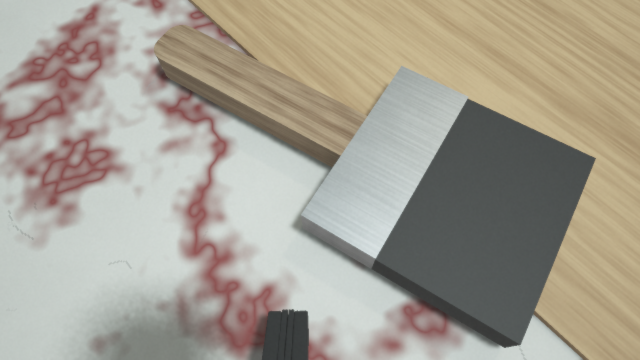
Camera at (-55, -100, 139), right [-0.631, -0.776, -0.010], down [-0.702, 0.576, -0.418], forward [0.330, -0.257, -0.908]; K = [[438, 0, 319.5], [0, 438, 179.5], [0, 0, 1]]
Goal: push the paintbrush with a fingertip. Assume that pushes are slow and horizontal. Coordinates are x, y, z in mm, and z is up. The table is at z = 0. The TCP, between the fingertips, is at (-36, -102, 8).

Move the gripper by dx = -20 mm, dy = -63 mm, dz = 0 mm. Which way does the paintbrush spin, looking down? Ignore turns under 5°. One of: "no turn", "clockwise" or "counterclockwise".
counterclockwise
